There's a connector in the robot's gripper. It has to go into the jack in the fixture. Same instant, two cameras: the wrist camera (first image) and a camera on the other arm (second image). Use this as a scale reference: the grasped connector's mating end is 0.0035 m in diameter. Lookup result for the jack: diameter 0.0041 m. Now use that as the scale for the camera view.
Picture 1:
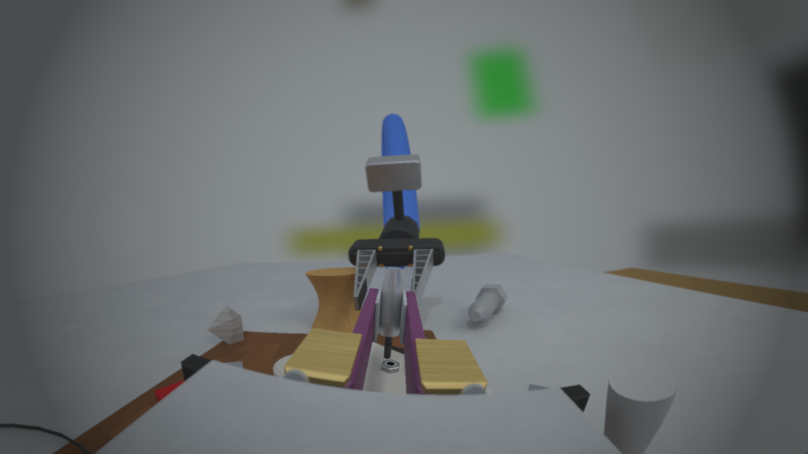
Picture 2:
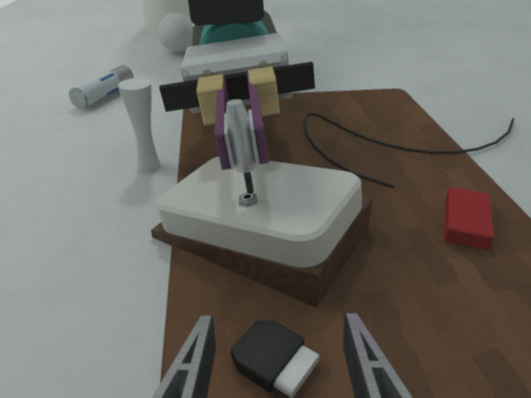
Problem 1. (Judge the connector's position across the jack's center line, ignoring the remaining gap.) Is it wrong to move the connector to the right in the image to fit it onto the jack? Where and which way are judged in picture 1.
No
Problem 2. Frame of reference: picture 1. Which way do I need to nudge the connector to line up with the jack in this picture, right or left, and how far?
Right, 2 mm
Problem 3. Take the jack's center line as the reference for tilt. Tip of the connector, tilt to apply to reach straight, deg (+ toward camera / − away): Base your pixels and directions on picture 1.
-2°
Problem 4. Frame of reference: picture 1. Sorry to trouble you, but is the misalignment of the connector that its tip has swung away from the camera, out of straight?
No
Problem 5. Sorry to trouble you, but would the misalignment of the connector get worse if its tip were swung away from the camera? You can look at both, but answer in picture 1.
No
